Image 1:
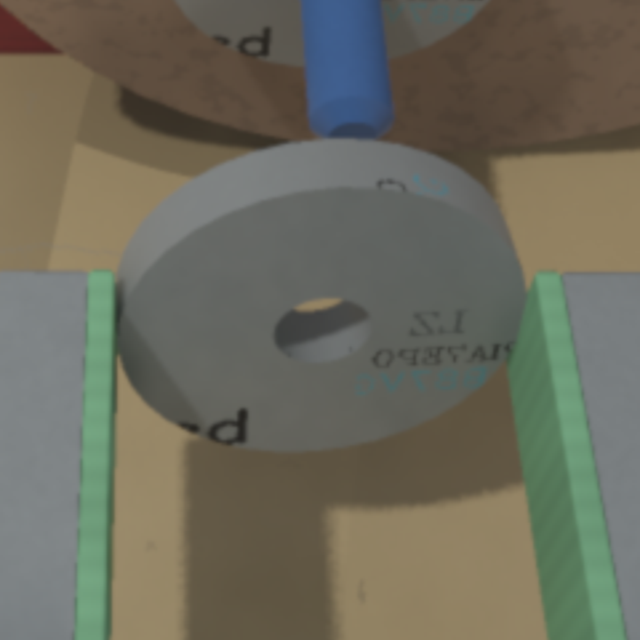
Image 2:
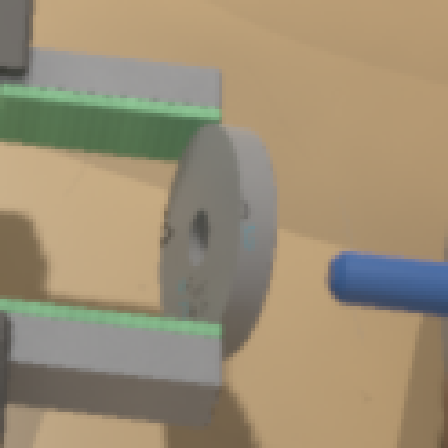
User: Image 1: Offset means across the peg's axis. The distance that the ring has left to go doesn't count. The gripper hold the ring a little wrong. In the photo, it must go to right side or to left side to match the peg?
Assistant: Right side
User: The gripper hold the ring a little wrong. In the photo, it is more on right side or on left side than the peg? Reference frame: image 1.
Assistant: Left side
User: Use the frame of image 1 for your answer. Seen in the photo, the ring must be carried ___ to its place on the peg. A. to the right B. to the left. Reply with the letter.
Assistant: A
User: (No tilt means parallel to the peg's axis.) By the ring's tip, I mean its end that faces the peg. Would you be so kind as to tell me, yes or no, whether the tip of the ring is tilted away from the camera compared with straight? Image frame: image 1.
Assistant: Yes
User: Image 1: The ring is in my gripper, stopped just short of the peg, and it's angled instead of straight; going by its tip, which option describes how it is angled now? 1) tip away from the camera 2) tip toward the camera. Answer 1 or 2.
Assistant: 1
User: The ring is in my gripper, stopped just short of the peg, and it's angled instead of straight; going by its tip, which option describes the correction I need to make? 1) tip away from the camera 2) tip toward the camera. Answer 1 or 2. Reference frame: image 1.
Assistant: 2
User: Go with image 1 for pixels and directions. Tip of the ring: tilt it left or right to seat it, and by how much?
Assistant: Right by 5.6°
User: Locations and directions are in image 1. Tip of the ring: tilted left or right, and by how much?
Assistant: Left by 5.6°
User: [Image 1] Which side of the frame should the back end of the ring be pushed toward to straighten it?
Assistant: Left
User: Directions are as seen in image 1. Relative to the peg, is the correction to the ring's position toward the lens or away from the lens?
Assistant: Toward the lens
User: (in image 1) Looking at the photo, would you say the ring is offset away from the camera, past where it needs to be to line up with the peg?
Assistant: Yes
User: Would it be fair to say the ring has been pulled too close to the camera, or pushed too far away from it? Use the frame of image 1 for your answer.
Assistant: pushed
